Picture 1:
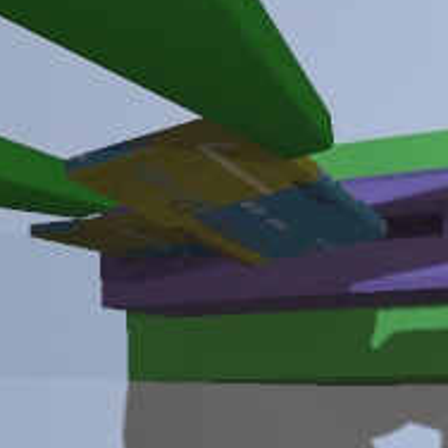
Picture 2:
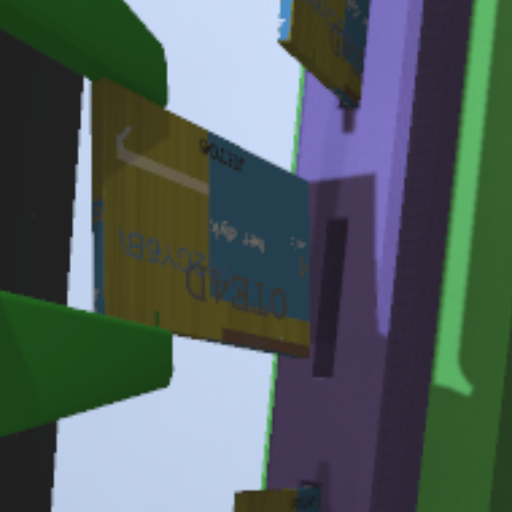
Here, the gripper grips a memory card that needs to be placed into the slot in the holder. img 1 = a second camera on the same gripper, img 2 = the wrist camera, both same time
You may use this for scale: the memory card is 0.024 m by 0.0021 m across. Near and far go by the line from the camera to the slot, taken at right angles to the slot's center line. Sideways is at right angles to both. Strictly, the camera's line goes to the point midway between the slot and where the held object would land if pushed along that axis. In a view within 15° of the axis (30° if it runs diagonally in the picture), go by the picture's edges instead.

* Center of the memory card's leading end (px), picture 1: x=315, y=246
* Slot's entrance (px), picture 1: x=372, y=228
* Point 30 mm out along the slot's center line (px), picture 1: x=265, y=180
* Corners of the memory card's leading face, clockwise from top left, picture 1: x=247, y=255, x=387, y=222, x=388, y=236, x=247, y=268
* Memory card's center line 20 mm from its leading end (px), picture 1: x=224, y=188
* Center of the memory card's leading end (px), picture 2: x=304, y=271
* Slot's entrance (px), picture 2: x=328, y=298
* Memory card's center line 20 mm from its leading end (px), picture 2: x=190, y=231
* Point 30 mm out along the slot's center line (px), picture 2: x=212, y=251
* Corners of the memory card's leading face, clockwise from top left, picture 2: x=297, y=184, x=309, y=182, x=311, y=358, x=299, y=359
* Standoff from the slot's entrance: 18.8 mm
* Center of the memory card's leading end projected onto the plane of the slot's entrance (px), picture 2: x=365, y=298
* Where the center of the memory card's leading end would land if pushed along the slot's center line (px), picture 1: x=375, y=267
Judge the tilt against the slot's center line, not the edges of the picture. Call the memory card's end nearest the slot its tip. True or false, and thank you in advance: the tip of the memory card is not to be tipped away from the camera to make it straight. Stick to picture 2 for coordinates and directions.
False
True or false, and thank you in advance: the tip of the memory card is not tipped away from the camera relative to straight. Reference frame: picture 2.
True
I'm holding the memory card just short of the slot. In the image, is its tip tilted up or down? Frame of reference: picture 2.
Up
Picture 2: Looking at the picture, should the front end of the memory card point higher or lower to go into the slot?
lower
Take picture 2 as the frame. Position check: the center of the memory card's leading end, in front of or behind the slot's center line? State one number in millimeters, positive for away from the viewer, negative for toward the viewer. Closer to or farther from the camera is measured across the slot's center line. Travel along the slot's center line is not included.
-6.2
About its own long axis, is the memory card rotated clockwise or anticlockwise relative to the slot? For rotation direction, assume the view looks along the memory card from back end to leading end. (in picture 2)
Anticlockwise
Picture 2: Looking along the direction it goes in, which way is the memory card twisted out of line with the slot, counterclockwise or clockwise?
It's twisted 7° counterclockwise out of line.
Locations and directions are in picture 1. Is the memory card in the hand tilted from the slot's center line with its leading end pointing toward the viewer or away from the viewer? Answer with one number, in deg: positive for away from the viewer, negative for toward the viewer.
-4
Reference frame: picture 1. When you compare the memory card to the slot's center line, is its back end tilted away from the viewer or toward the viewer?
Away
